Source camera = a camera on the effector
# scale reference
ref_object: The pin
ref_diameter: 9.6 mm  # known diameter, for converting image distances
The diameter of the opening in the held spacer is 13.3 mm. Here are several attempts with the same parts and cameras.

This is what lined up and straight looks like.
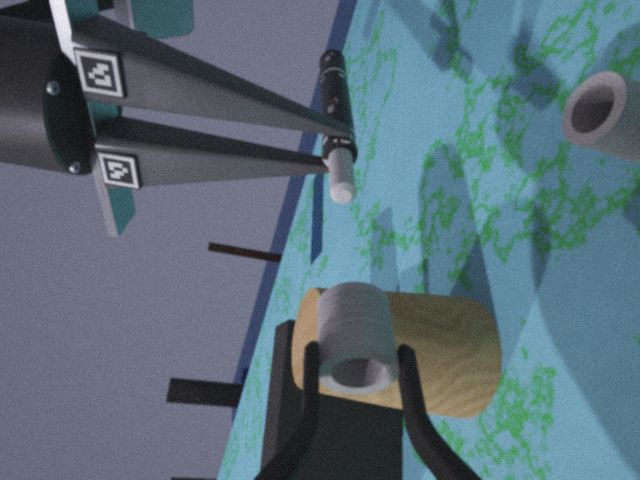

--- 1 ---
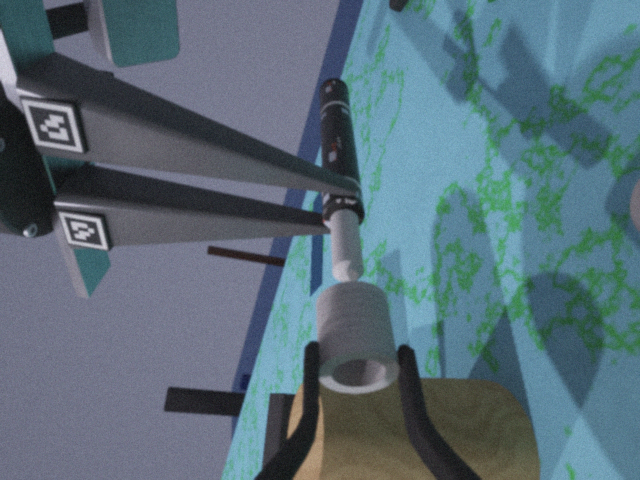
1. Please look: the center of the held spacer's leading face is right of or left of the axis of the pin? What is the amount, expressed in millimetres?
Right, 0.2 mm
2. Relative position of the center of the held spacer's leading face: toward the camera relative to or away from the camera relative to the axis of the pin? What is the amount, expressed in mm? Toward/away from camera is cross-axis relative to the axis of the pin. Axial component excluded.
Toward, 1.7 mm
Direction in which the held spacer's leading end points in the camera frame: [-0.02, -0.69, 0.72]

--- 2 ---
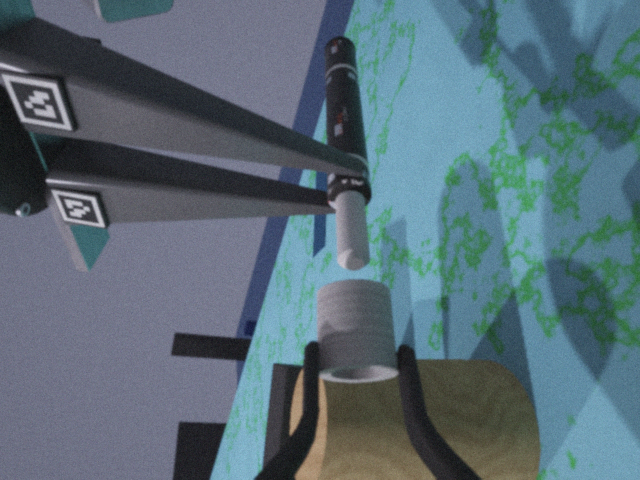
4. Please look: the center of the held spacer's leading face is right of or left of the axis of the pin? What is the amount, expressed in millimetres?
Left, 0.8 mm
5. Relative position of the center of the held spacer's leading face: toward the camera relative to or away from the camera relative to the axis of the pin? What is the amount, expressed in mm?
Toward, 1.8 mm
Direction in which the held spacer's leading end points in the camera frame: [-0.01, -0.87, 0.49]

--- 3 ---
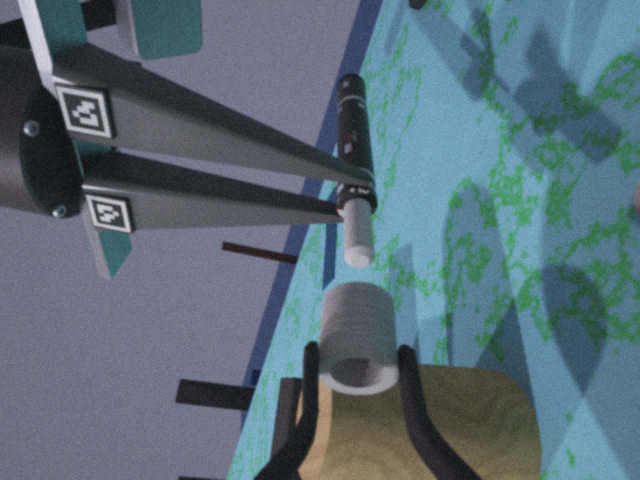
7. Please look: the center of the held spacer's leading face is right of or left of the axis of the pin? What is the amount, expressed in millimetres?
Left, 1.1 mm
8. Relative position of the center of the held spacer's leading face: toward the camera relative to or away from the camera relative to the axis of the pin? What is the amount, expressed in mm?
Toward, 1.8 mm
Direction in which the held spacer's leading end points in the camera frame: [0.08, -0.66, 0.75]

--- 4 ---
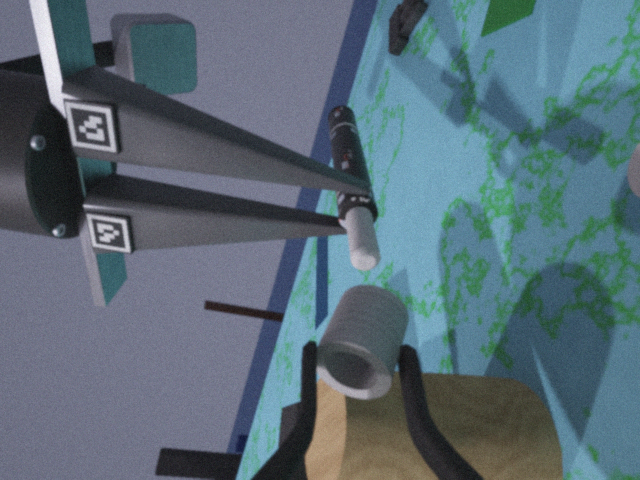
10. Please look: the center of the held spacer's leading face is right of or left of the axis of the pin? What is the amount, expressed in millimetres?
Left, 0.4 mm
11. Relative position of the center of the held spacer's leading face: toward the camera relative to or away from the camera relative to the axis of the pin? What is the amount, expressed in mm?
Away, 1.4 mm
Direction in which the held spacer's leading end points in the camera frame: [0.36, -0.54, 0.76]

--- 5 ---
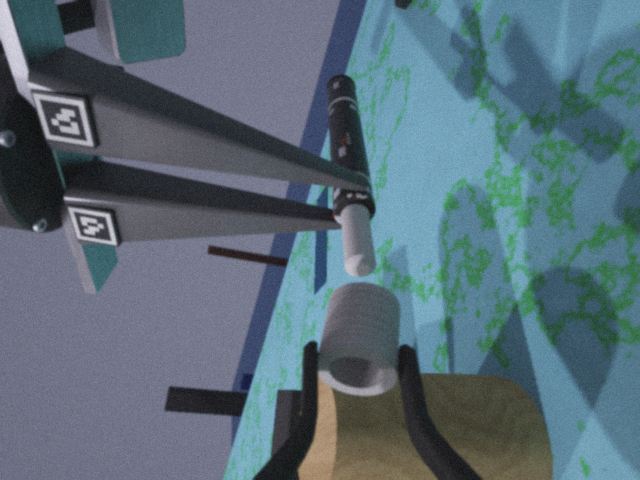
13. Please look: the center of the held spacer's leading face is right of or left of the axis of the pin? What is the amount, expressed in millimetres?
Left, 0.2 mm
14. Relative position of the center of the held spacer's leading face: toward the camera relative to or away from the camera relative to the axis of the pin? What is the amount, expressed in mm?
Away, 0.7 mm
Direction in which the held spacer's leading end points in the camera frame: [0.18, -0.64, 0.75]

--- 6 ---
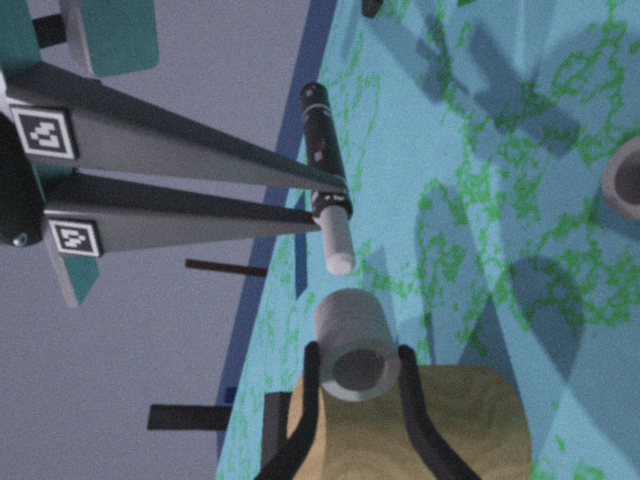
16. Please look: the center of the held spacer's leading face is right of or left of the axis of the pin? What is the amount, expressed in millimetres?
Left, 0.4 mm
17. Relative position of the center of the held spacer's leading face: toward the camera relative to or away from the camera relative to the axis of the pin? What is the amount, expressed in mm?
Away, 1.5 mm
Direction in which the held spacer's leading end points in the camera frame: [-0.07, -0.44, 0.90]

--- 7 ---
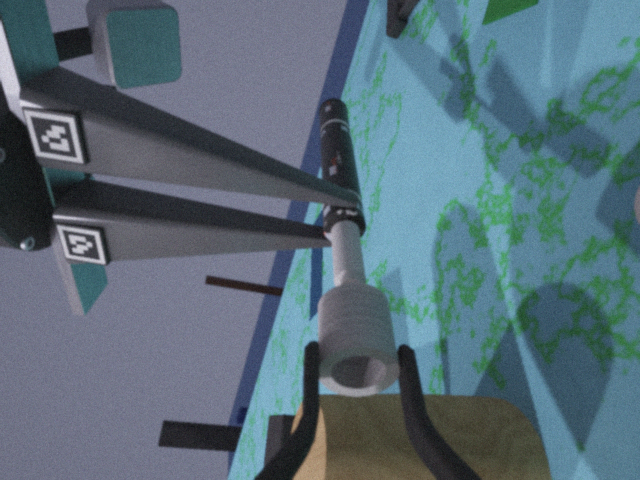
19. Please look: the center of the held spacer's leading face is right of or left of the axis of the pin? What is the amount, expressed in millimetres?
Right, 0.1 mm
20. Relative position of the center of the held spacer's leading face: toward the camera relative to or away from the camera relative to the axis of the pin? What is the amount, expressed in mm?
0.0 mm
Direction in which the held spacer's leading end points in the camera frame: [0.01, -0.61, 0.79]
